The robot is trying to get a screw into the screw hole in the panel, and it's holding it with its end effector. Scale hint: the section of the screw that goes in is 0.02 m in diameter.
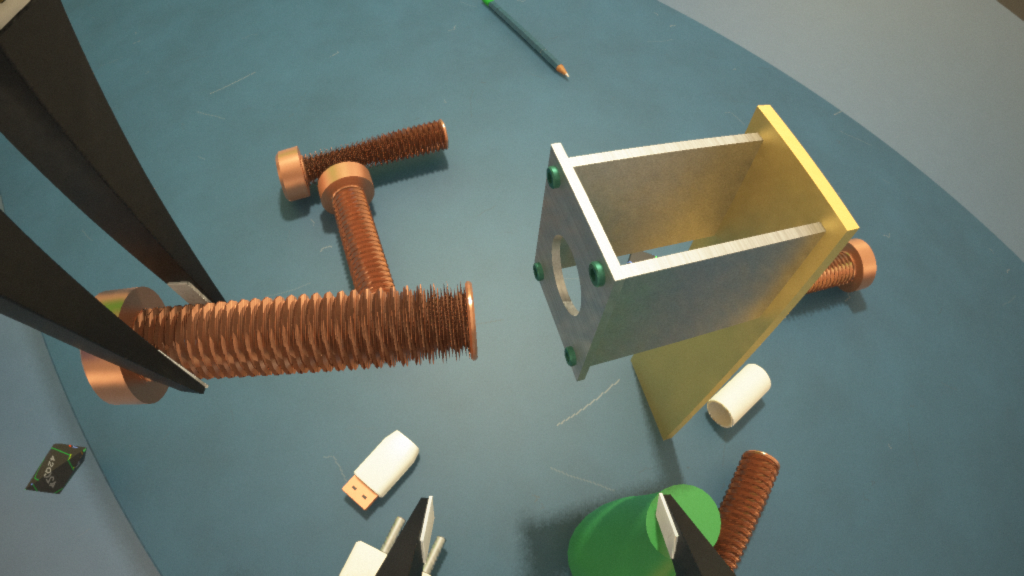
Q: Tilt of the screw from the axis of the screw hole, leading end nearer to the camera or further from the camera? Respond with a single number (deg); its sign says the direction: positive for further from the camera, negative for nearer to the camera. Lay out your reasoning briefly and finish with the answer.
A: If it were straight, the screw would be seen about 83° from end-on
It's seen about 89° from end-on
Its rear end leans 89 - 83 = 6° further from the camera, so its leading end points nearer to the camera
=> -6
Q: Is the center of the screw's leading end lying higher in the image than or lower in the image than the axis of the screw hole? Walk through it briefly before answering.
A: Leading end at (474, 320), screw hole at (565, 275)
Gap along the axis ≈ 25.1 mm
Pushed straight in, it lands at (572, 297)
Its miss has a component of 23.2 px toward the bottom of the picture
Scale that way ≈ 4.0 px/mm
Offset = 23.2 / 4.0 = 5.8 mm
=> lower
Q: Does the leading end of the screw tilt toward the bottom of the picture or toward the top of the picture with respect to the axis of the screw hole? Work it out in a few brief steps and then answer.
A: Leading end at (474, 320)
50 mm back along its center line: (273, 336)
If it were straight, that would be at (273, 366)
The difference has a component of 30.0 px toward the top of the picture
At about 4.13 px/mm, that's 30.0 / 4.13 = 7.3 mm
Its rear end leans asin(7.3 / 50) = 8° that way, so its leading end points toward the bottom of the picture
=> down
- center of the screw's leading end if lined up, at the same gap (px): (468, 297)
